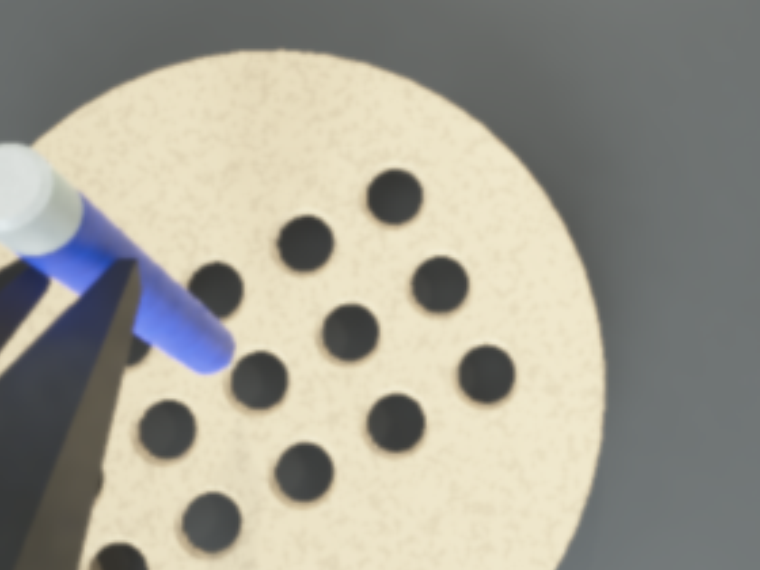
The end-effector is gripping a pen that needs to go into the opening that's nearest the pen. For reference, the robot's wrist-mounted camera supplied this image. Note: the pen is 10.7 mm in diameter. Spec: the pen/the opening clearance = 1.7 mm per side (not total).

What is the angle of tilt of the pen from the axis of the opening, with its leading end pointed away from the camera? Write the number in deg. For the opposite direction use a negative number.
7
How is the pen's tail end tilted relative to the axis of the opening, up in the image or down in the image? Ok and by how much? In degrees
11° up
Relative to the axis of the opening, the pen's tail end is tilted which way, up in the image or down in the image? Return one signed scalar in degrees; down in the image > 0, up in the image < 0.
-11
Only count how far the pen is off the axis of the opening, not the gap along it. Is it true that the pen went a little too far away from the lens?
Yes
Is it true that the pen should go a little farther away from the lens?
No
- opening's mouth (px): [257, 380]
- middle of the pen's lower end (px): [229, 364]
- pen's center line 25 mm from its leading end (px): [202, 343]
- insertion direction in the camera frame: [-0.01, 0.12, 0.99]
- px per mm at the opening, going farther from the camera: 4.4
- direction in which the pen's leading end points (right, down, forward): [-0.09, 0.33, 0.94]
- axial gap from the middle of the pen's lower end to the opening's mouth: 13.6 mm
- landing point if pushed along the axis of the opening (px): [247, 362]
